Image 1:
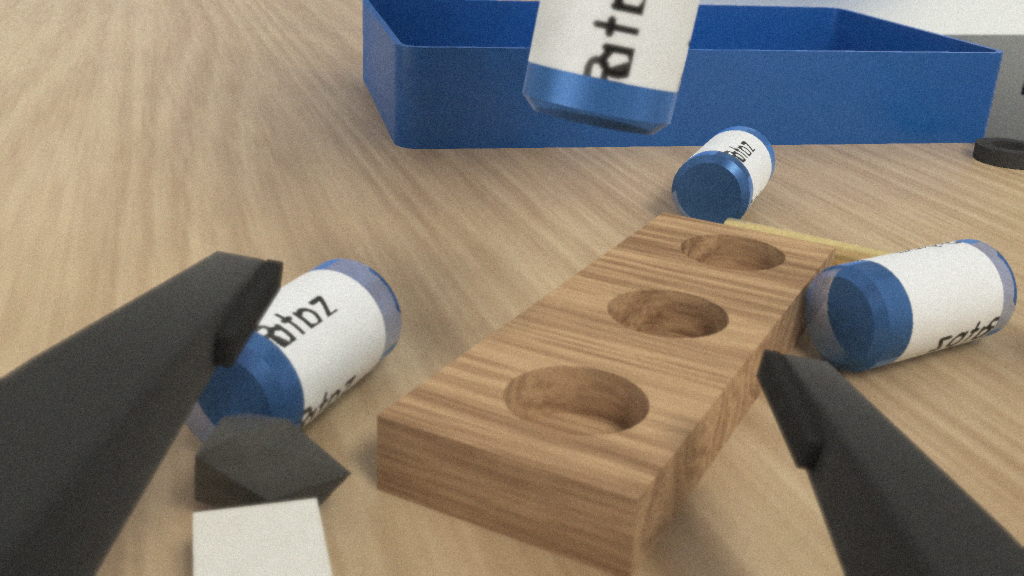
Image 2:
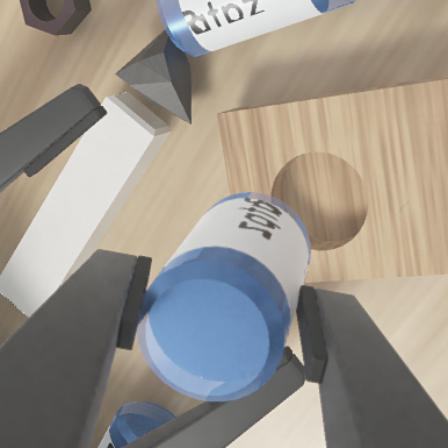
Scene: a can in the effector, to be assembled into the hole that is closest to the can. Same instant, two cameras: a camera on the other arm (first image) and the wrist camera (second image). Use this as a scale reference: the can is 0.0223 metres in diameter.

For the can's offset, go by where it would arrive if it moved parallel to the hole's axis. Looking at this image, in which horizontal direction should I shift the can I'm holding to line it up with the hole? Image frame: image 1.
To the right.
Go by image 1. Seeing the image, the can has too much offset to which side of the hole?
The left
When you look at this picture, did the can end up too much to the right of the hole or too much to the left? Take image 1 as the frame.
left
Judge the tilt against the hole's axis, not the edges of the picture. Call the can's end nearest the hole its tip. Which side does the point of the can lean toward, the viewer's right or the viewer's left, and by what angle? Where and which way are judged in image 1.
The viewer's left, 8°
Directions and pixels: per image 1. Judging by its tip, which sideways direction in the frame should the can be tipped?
Right
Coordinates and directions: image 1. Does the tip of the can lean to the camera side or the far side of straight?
It leans to the camera side, by 8°.
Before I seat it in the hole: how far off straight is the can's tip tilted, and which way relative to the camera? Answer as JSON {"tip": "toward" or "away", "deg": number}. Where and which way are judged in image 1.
{"tip": "toward", "deg": 8}
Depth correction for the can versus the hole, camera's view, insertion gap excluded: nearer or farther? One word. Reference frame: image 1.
nearer
